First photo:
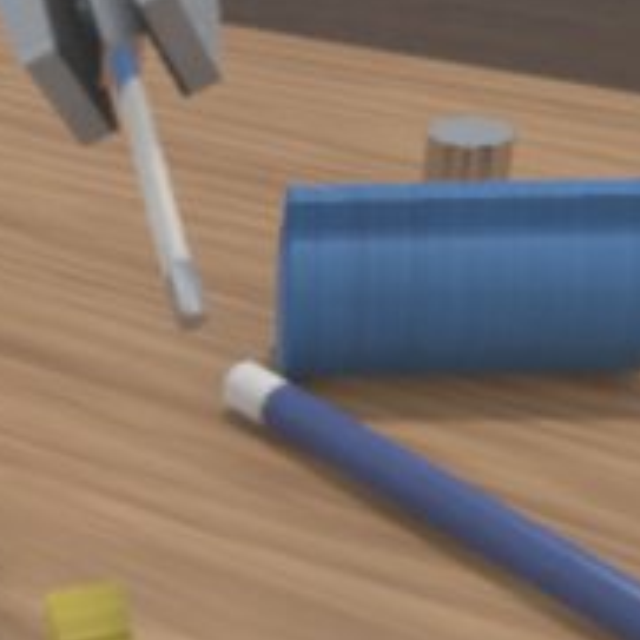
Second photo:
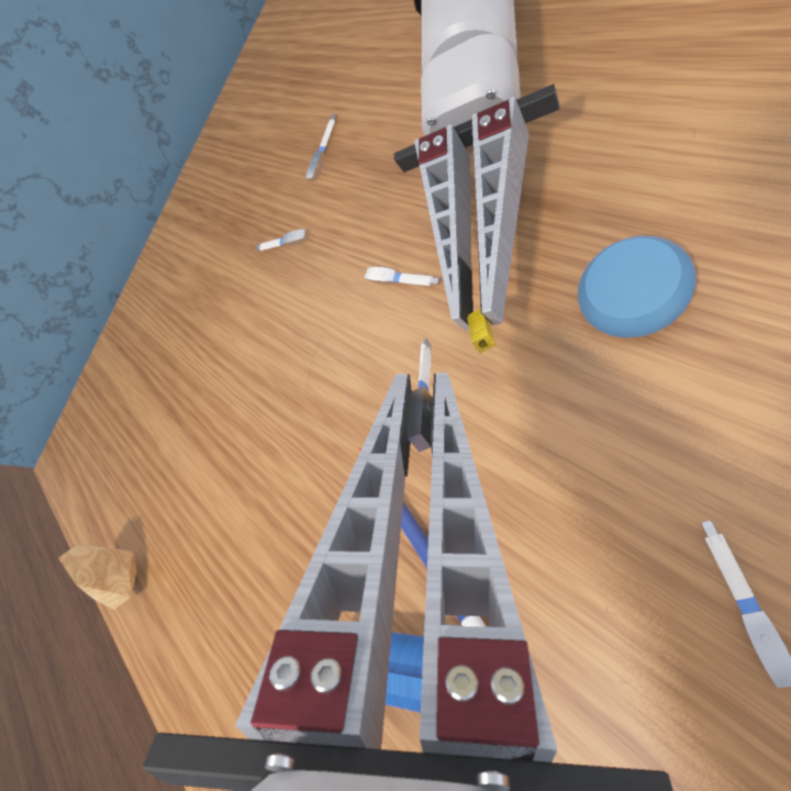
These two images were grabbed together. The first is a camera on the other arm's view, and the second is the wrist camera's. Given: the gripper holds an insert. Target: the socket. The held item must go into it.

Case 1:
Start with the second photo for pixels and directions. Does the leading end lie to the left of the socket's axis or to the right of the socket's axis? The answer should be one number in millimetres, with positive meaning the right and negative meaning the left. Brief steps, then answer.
Leading end at (426, 341), socket at (483, 344)
Gap along the axis ≈ 17.8 mm
Pushed straight in, it lands at (426, 319)
Its miss has a component of 54.1 px to the left
Scale that way ≈ 2.18 px/mm
Offset = 54.1 / 2.18 = 24.8 mm
So: -24.8
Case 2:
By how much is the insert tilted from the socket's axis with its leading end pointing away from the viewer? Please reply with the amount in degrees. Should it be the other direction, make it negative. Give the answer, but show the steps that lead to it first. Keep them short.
If it were straight, the insert would be seen about 35° from end-on
It's seen about 33° from end-on
Its back end leans 35 - 33 = 2° toward the viewer, so its leading end points away from the viewer
So: 2
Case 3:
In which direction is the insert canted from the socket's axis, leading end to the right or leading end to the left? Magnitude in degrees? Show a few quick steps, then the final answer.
Leading end at (426, 341)
50 mm back along its center line: (421, 421)
If it were straight, that would be at (429, 425)
The difference has a component of 7.5 px to the left
At about 2.89 px/mm, that's 7.5 / 2.89 = 2.6 mm
Its back end leans asin(2.6 / 50) = 3° that way, so its leading end points to the right
So: right, 3 degrees
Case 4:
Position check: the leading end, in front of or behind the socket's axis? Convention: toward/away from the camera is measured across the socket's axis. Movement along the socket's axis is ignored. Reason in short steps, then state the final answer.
The second photo: leading end at (426, 341), socket at (483, 344)
The first photo: leading end at (191, 322), socket at (80, 602)
Let g be the gap along the axis, d the offset away from the second photo's camera, and s the offset to the right in the second photo
s ≈ -24.8 mm
In the second photo it looks -5.8 mm out along the axis: 0.59 g + 0.8 d + 0.08 s = -5.8
In the first photo it looks 26.3 mm out along the axis: 0.9 g - 0.42 d - 0.11 s = 26.3
Solving: g = 17.8 mm, d = -17.9 mm
So: in front
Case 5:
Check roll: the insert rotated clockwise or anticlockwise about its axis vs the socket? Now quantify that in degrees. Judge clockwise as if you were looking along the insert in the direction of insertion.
Can't tell exactly from this view: somewhere between 27 degrees clockwise and 8 degrees anticlockwise. I'd look again from closer, or from another side.
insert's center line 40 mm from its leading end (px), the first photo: (115, 31)
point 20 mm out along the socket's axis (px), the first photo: (43, 462)
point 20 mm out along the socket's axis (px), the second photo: (488, 370)
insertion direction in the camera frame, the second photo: [0.03, -0.67, 0.74]
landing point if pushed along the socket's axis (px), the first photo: (235, 459)
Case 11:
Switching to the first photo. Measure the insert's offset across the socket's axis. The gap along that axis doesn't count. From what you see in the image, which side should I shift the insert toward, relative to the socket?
The left
